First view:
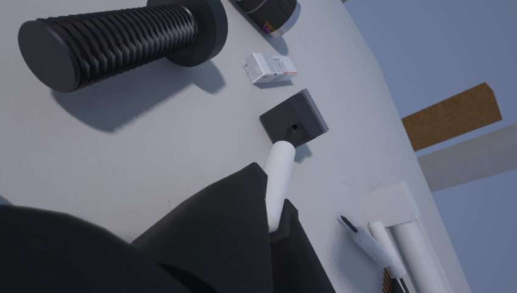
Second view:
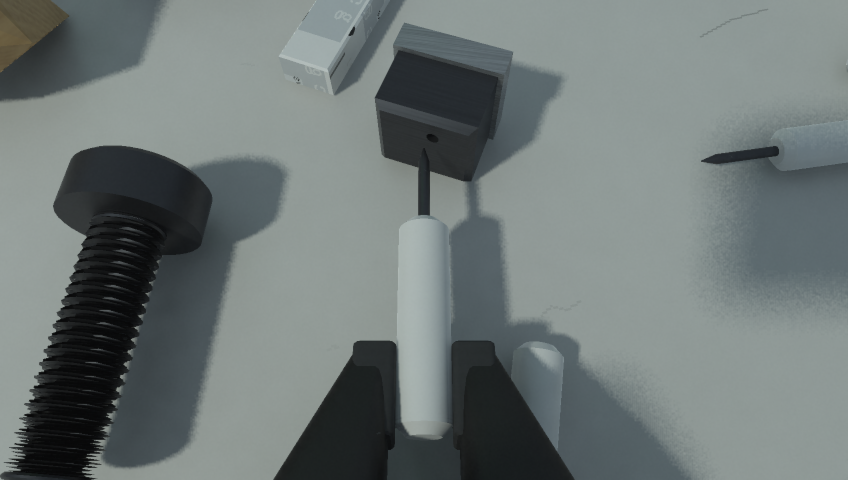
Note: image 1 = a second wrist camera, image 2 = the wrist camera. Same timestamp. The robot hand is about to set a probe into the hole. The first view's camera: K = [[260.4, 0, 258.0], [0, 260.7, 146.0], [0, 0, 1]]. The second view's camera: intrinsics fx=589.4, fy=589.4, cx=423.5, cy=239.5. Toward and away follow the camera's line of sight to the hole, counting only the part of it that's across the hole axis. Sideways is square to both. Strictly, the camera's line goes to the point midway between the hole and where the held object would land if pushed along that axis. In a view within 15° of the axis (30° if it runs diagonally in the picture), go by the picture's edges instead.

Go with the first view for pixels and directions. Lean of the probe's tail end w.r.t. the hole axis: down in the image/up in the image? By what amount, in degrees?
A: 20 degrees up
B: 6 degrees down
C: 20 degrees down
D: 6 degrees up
C
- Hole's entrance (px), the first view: (294, 127)
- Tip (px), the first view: (290, 127)
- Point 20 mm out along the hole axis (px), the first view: (279, 136)
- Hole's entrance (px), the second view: (432, 138)
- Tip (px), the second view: (423, 148)
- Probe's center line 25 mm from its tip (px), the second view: (423, 244)
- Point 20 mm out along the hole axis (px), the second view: (401, 209)
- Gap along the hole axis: 3.0 mm
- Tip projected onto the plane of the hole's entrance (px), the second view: (428, 138)
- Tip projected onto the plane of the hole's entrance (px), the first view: (292, 126)
